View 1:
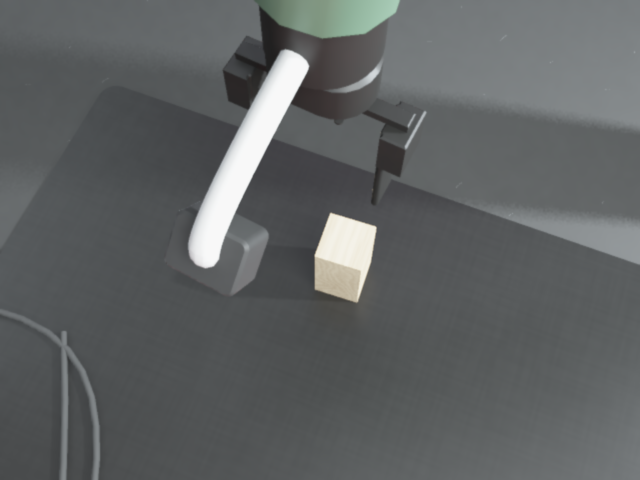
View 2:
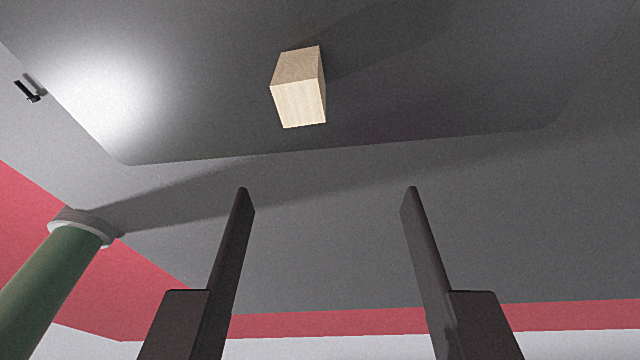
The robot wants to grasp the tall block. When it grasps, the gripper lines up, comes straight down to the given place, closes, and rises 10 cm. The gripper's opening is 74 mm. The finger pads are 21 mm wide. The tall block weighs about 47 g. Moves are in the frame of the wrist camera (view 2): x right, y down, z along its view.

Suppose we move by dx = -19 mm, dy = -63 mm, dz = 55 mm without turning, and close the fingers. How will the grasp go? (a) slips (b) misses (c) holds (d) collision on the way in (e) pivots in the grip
b

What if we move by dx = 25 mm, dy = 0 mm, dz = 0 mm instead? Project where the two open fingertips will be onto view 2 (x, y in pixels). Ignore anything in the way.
(303, 199) and (454, 198)

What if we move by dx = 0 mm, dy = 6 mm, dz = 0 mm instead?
(251, 212) and (402, 211)
